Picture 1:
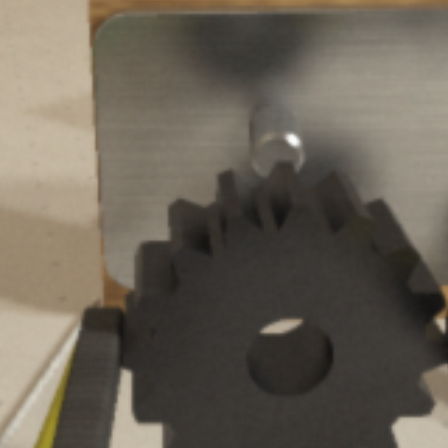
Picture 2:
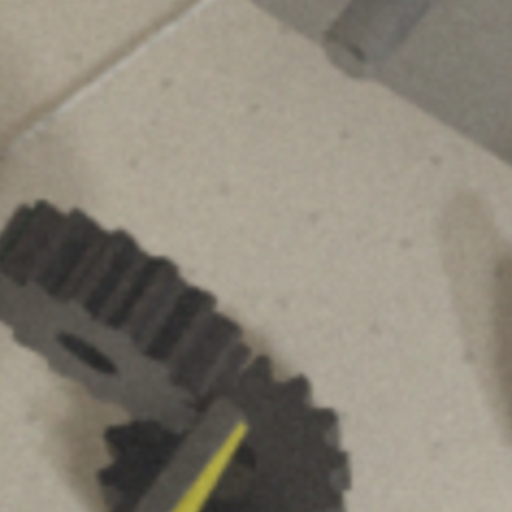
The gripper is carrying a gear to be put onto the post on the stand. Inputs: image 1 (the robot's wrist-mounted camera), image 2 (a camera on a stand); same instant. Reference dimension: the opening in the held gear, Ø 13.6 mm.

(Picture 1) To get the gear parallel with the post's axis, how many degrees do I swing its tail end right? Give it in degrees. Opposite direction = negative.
-5
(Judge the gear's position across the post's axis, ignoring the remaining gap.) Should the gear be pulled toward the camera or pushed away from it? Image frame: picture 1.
pushed
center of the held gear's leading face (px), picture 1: (274, 299)
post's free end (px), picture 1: (277, 158)
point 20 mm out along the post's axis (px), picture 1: (283, 196)
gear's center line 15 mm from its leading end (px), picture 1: (289, 354)
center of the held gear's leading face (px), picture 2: (133, 285)
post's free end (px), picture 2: (345, 61)
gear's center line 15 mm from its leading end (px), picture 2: (90, 350)
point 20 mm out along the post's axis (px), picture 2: (283, 138)
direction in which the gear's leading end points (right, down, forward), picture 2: [0.50, -0.82, 0.28]
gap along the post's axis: 61.1 mm
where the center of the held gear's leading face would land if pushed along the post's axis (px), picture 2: (326, 46)
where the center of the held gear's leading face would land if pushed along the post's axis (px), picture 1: (259, 154)
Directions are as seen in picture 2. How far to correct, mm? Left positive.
-4.5 mm
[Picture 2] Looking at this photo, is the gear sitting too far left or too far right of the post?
It's sitting too far left.
